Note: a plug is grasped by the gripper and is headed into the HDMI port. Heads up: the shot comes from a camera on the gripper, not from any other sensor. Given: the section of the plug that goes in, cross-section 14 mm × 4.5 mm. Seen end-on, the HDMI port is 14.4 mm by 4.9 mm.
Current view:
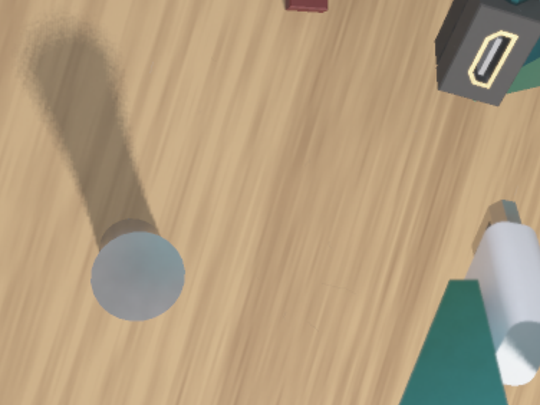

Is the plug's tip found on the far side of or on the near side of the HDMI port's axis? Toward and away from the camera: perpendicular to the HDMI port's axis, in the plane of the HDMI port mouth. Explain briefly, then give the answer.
Tip at (490, 227), HDMI port at (490, 59)
Gap along the axis ≈ 56.3 mm
Pushed straight in, it lands at (471, 54)
Its miss has a component of 7.6 px to the near side
Scale that way ≈ 3.35 px/mm
Offset = 7.6 / 3.35 = 2.3 mm
=> near side

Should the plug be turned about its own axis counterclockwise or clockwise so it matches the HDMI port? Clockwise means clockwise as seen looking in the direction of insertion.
clockwise

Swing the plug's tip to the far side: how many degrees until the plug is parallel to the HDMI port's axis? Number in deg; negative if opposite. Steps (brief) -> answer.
If it were straight, the plug would be seen about 49° from end-on
It's seen about 40° from end-on
Its back end leans 49 - 40 = 9° to the near side, so its tip points to the far side
=> -9

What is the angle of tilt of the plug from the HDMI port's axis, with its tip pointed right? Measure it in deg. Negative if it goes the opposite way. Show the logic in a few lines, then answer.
Tip at (490, 227)
30 mm back along its center line: (519, 348)
If it were straight, that would be at (506, 367)
The difference has a component of 15.7 px right
At about 6.42 px/mm, that's 15.7 / 6.42 = 2.4 mm
Its back end leans asin(2.4 / 30) = 5° that way, so its tip points left
=> -5
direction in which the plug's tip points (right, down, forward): [0.01, -0.59, 0.80]
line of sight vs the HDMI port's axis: 36°
